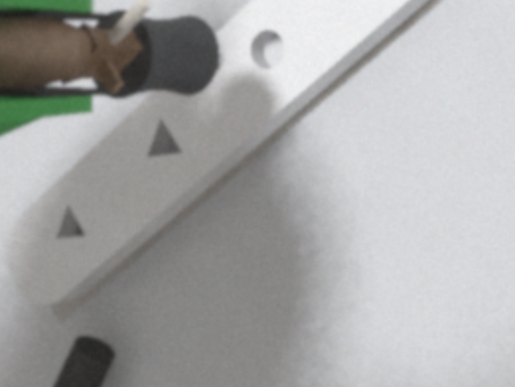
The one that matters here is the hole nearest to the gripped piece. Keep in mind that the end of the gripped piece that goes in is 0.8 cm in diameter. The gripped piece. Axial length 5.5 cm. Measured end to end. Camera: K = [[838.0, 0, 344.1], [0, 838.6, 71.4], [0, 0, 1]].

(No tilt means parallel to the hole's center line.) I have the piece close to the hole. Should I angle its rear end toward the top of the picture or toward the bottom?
Top
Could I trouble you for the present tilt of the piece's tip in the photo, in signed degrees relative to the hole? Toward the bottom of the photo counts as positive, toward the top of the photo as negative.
-3°
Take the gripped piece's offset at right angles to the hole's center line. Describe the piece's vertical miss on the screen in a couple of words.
Too far down
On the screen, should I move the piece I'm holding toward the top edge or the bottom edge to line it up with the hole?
top
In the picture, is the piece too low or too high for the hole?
It's too low in the picture.
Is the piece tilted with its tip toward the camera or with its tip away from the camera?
It's tilted 6° with its tip toward the camera.
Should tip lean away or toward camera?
away
